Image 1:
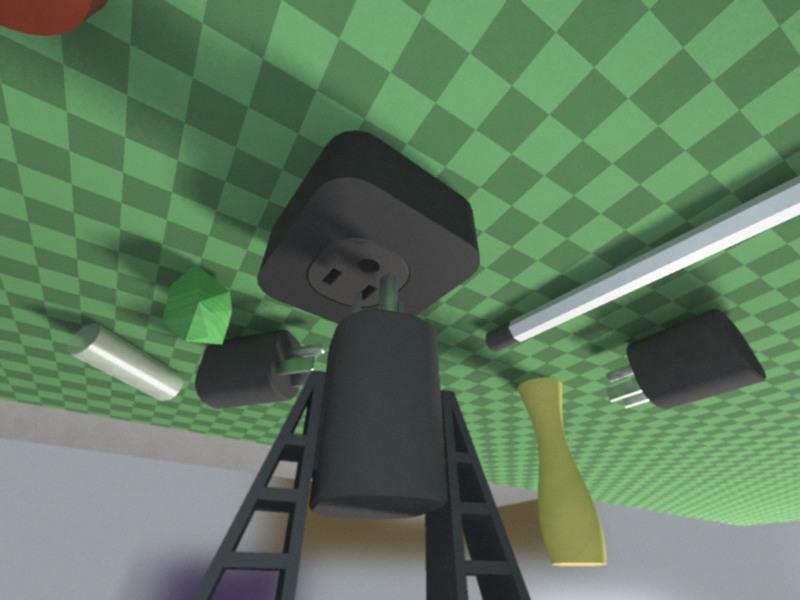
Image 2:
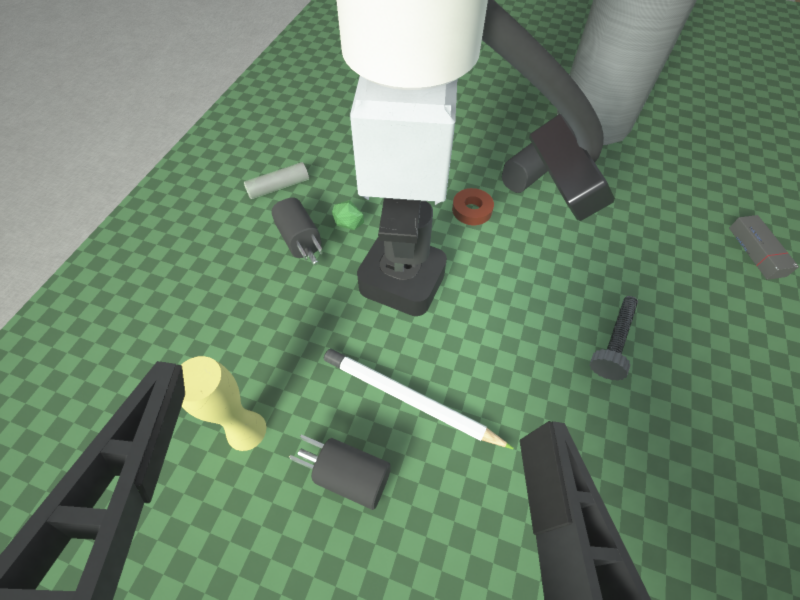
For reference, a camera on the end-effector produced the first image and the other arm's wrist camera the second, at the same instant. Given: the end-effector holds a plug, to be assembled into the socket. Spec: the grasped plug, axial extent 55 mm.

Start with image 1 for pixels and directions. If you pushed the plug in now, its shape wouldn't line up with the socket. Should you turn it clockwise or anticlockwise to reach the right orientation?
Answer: Turn it clockwise.
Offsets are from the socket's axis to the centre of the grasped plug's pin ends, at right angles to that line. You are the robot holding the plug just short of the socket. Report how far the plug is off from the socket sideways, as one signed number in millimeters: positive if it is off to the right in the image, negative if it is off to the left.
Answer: +7.7 mm
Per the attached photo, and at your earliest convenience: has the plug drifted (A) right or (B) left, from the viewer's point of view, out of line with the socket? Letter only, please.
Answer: A
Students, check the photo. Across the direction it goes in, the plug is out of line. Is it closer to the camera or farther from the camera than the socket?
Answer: Closer
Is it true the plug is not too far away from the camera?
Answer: Yes
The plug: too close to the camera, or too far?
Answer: Too close
